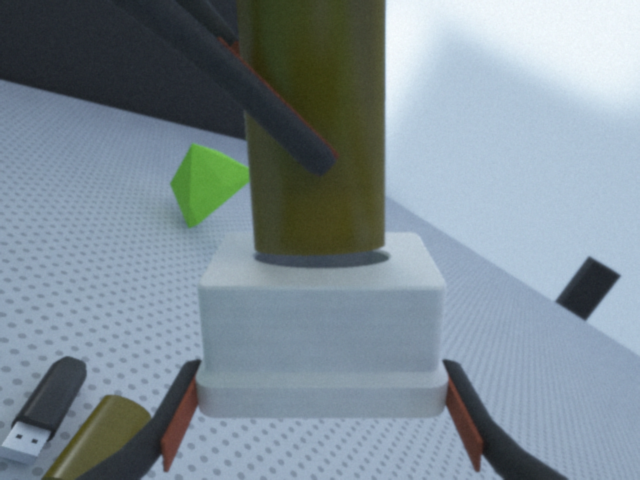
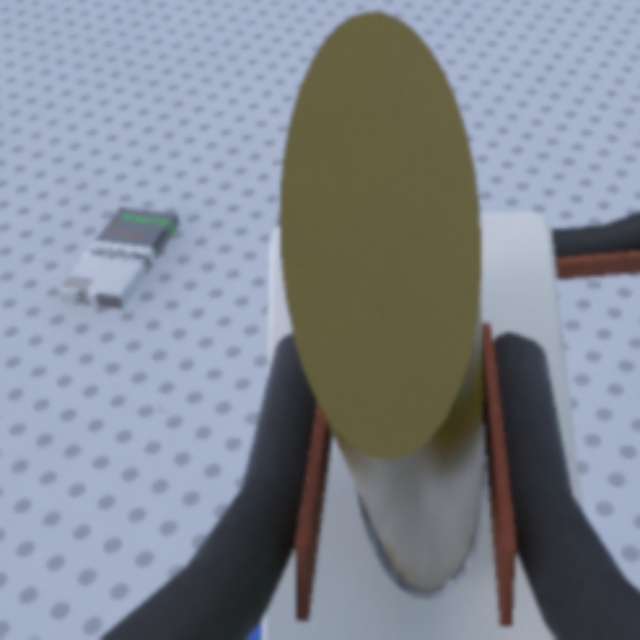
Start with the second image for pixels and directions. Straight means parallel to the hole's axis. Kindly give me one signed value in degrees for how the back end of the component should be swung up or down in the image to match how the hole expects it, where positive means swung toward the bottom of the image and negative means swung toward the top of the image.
-2°
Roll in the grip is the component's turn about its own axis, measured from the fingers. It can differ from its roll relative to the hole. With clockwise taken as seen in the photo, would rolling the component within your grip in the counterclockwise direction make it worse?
Yes
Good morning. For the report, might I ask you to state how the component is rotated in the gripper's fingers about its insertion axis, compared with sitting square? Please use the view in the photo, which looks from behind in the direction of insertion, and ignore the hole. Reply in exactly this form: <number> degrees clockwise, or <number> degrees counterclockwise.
5 degrees counterclockwise
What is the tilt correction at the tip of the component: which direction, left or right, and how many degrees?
Left, 3°
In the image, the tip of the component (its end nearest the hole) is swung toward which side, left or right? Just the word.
right
